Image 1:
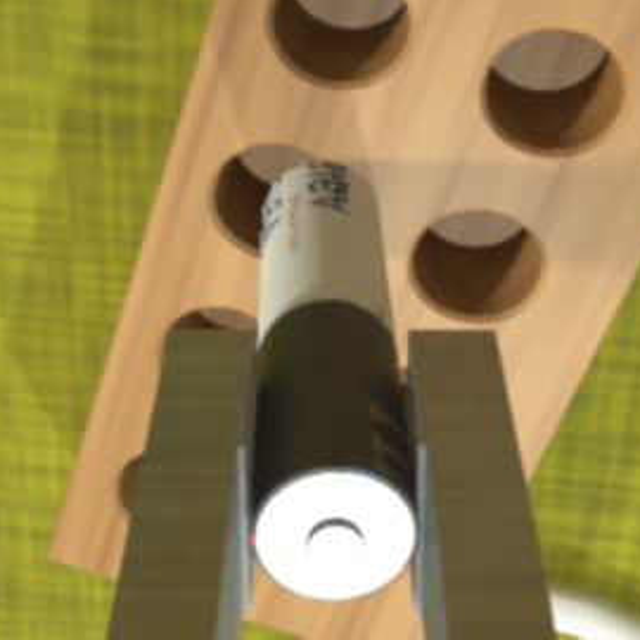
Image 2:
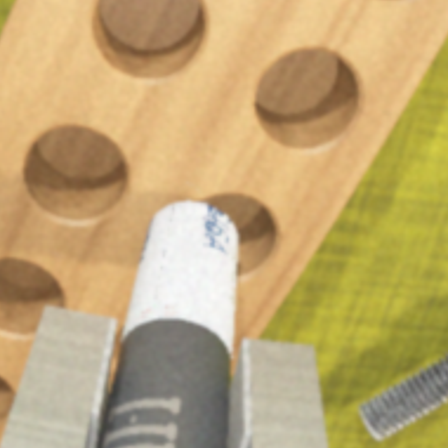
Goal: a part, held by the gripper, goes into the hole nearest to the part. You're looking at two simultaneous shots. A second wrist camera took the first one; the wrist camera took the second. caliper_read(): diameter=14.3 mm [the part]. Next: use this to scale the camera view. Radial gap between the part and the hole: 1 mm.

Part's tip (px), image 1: (321, 211)
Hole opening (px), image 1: (276, 203)
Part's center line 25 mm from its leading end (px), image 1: (326, 342)
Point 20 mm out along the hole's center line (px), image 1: (250, 310)
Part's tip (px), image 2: (192, 238)
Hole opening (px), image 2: (227, 240)
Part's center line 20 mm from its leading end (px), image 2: (180, 320)
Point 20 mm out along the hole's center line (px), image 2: (241, 315)
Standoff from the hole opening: 1 mm
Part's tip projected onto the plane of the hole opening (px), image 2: (191, 235)
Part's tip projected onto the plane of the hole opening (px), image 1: (322, 206)
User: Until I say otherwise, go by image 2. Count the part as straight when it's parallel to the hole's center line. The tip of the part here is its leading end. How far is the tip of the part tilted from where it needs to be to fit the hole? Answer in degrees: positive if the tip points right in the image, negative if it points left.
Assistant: +8°
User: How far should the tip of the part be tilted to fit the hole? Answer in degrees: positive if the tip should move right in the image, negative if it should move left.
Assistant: -8°
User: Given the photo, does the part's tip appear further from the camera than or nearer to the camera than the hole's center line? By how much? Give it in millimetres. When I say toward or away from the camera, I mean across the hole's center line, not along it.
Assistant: 2 mm nearer
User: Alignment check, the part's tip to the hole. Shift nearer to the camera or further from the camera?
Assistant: Further
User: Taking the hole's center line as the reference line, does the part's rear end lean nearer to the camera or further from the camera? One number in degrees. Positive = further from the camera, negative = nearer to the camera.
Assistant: 1
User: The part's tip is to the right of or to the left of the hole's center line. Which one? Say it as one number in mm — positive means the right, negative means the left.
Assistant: -5
